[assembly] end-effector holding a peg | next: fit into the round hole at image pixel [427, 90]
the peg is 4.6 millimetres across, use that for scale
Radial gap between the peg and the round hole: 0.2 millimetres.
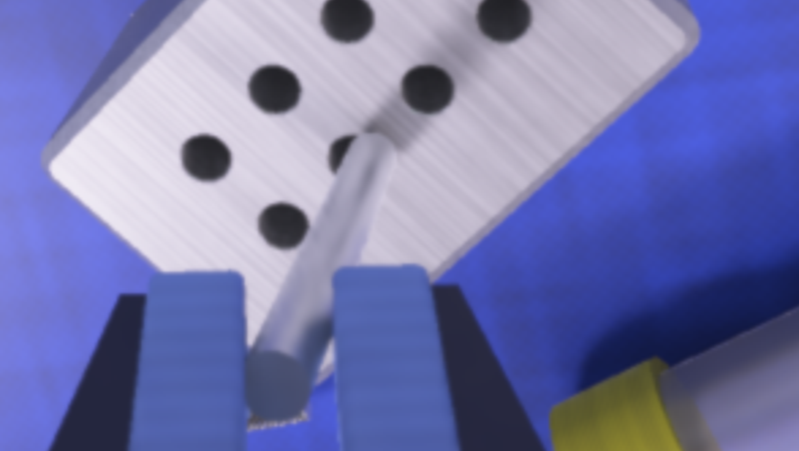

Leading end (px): (372, 156)
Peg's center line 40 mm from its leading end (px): (288, 351)
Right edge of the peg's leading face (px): (396, 160)
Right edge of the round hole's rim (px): (453, 93)
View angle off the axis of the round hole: 24°
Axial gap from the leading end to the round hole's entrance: 1.7 mm
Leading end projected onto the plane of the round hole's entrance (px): (373, 148)

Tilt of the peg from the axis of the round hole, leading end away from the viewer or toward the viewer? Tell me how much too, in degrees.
Away, 9°

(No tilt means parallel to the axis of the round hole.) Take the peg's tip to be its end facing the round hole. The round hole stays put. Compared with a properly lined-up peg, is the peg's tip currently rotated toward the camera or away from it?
The tip is rotated 9° away from the camera.

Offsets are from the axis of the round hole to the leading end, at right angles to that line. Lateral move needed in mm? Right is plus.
4.3 mm

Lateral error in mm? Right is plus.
-4.3 mm

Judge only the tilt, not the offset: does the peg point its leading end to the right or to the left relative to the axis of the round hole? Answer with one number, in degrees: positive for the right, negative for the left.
5

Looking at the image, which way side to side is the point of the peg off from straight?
Right

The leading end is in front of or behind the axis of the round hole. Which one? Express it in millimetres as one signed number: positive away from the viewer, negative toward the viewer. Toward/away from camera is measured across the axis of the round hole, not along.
6.6

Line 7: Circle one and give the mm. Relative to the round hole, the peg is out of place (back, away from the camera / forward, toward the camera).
Back, away from the camera, 6.6 mm
